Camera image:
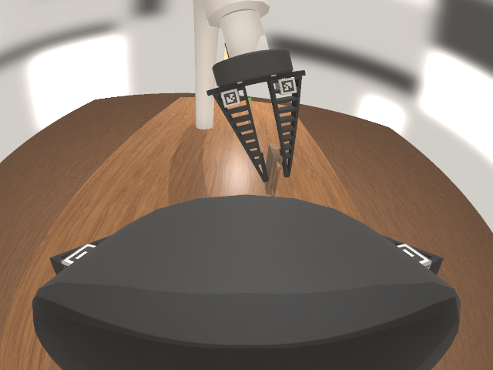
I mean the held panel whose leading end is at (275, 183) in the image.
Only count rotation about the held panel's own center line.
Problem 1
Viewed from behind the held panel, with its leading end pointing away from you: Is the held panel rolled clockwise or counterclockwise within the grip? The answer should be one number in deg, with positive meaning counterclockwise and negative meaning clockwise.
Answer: +19

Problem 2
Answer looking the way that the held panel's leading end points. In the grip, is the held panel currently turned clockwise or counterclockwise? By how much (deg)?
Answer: 19 deg counterclockwise

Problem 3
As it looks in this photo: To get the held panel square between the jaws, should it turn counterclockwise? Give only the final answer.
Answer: yes
